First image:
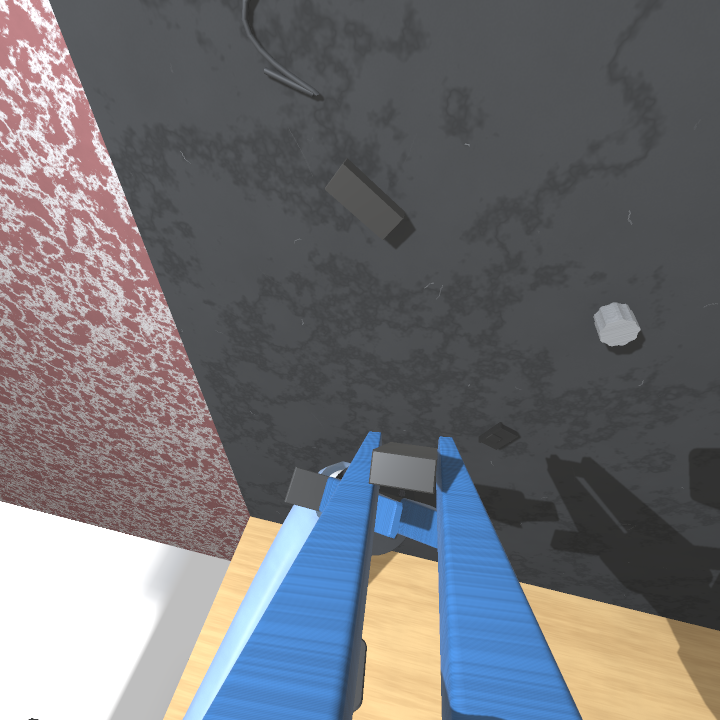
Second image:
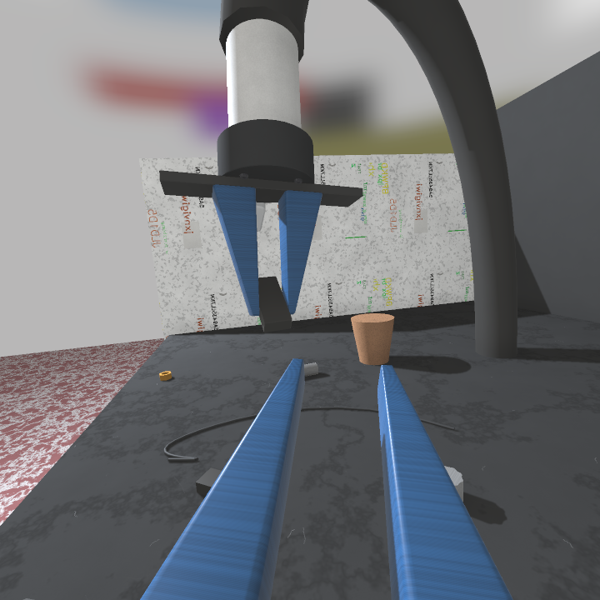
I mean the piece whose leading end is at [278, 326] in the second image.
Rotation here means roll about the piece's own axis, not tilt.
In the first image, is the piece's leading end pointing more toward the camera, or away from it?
away
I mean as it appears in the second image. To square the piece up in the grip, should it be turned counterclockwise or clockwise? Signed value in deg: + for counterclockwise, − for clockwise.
-3
